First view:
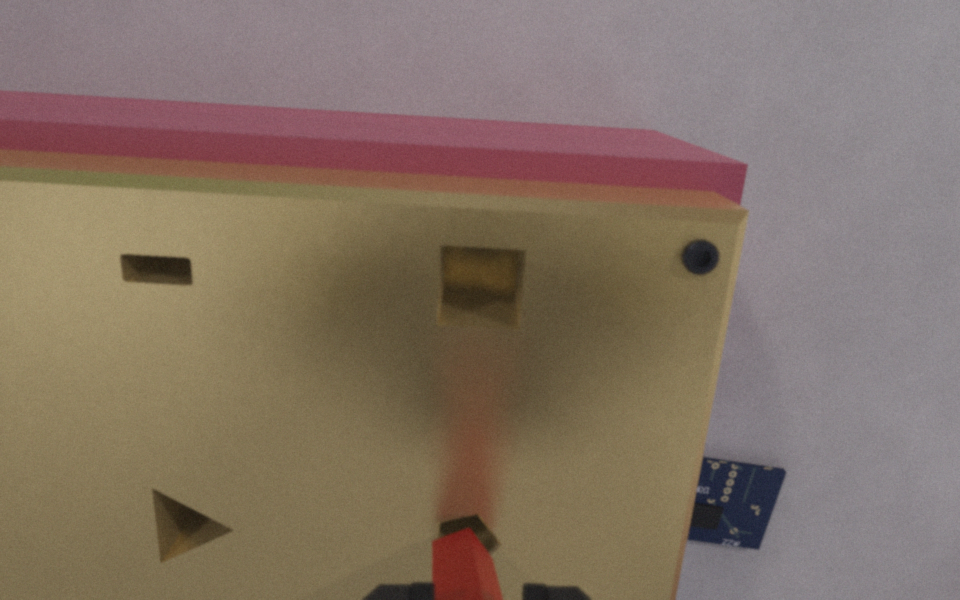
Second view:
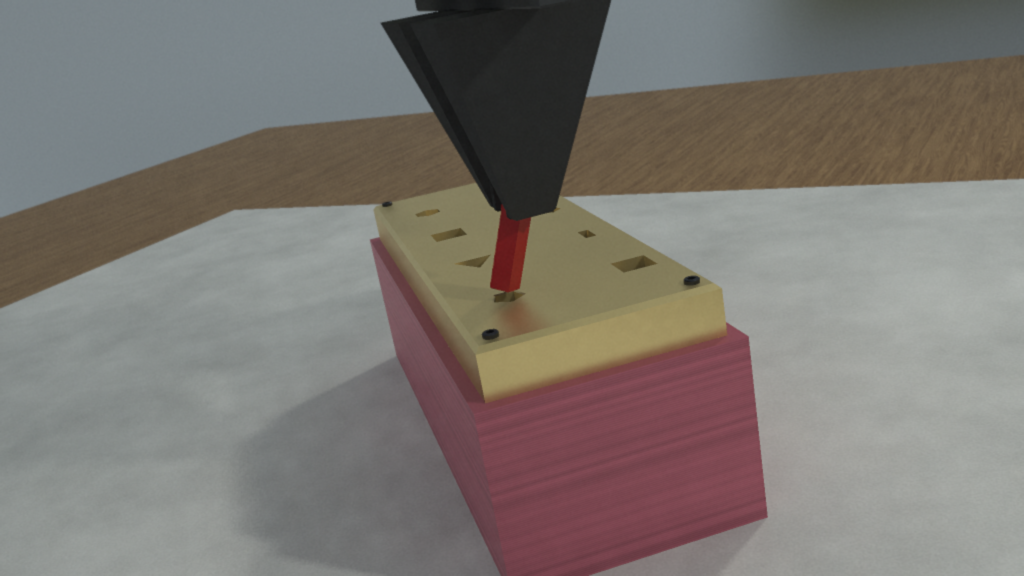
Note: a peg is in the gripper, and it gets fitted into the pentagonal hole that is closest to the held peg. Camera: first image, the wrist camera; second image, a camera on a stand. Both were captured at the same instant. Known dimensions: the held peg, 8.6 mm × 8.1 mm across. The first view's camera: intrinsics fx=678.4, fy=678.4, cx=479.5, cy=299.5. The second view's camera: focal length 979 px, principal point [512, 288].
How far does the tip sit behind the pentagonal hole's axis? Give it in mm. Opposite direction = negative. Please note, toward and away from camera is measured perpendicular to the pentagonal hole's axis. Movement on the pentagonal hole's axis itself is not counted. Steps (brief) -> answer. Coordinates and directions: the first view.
The first view: tip at [459, 558], pentagonal hole at [465, 542]
The second view: tip at [503, 287], pentagonal hole at [507, 296]
Let g be the gap along the axis, d the offset away from the first view's camera, and s the offset to the right in the first view
s ≈ -0.7 mm
In the first view it looks 2.1 mm out along the axis: 0.62 g + 0.78 d = 2.1
In the second view it looks 2.6 mm out along the axis: 0.95 g - 0.07 d - 0.32 s = 2.6
Solving: g = 2.6 mm, d = 0.7 mm
=> 0.7
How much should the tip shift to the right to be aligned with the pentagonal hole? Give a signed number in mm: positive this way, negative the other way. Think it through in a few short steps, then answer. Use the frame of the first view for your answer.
Tip at [459, 558], pentagonal hole at [465, 542]
Gap along the axis ≈ 2.6 mm
Pushed straight in, it lands at [459, 545]
Its miss has a component of 5.0 px to the left
Scale that way ≈ 7.23 px/mm
Offset = 5.0 / 7.23 = 0.7 mm
=> 0.7
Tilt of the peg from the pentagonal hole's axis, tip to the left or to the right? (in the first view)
left
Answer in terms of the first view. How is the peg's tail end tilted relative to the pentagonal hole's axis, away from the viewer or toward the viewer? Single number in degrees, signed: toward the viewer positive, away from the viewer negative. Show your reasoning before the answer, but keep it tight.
If it were straight, the peg would be seen about 40° from end-on
It's seen about 22° from end-on
Its tail end leans 40 - 22 = 18° toward the viewer, so its tip points away from the viewer
=> 18
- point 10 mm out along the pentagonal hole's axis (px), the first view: [462, 595]
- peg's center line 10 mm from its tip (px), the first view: [463, 591]
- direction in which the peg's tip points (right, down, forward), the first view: [-0.08, -0.02, 1.00]
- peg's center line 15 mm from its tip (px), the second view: [511, 234]
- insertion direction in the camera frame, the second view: [0.17, 0.93, 0.32]
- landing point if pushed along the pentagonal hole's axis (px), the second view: [504, 296]
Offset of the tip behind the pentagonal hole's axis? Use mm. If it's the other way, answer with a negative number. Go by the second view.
0.6
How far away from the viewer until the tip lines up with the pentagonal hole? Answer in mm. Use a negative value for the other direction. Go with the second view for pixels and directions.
-0.6
